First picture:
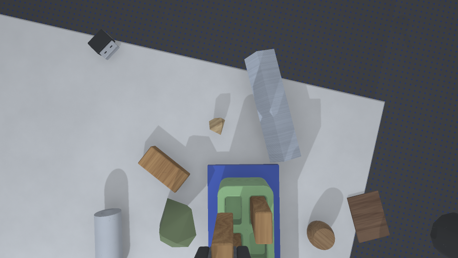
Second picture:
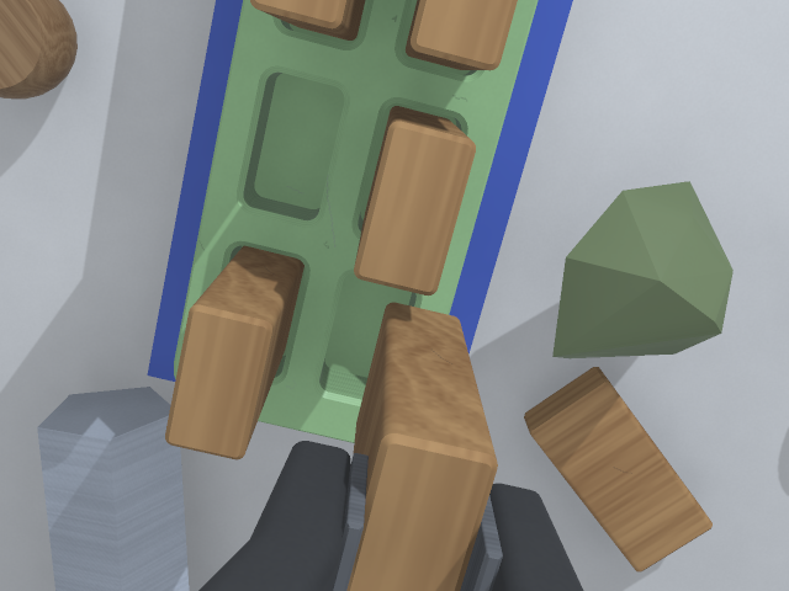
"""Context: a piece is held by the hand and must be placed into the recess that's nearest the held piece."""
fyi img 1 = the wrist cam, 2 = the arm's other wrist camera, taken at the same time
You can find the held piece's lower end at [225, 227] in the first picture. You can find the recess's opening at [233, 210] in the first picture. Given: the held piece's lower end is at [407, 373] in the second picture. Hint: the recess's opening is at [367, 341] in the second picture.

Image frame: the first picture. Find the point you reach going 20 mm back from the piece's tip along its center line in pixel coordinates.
[224, 237]
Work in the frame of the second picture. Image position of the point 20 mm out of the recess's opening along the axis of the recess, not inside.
[364, 372]
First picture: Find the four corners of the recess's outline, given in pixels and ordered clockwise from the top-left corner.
[225, 196], [241, 196], [241, 225], [225, 225]
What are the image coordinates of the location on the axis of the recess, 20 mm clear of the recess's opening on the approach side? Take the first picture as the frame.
[233, 218]
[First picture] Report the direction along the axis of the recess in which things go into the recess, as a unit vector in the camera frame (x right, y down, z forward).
[0.01, 0.01, 1.00]
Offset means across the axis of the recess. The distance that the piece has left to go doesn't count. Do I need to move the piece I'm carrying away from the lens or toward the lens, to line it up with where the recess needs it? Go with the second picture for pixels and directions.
I need to move it away from the lens.
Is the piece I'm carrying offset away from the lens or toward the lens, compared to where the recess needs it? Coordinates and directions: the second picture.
It's offset toward the lens.
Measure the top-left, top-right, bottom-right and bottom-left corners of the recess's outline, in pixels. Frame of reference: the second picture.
[345, 271], [419, 289], [387, 407], [316, 391]
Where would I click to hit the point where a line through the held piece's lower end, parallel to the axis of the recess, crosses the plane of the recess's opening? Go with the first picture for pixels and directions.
[226, 215]
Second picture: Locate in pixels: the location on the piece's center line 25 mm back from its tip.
[409, 427]
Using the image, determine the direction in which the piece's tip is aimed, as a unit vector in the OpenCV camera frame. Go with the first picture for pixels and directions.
[0.01, 0.01, 1.00]
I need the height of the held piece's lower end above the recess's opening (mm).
28.5
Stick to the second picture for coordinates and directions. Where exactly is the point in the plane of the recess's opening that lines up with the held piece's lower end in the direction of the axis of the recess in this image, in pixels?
[405, 328]
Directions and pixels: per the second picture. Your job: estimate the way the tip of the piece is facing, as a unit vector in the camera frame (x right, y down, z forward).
[0.00, -0.27, 0.96]
